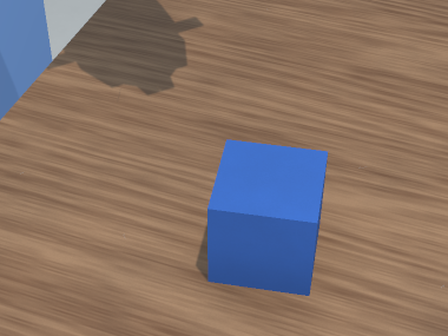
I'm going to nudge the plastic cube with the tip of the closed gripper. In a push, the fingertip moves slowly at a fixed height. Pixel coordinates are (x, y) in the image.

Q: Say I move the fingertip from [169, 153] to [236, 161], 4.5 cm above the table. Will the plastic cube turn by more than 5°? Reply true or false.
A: true
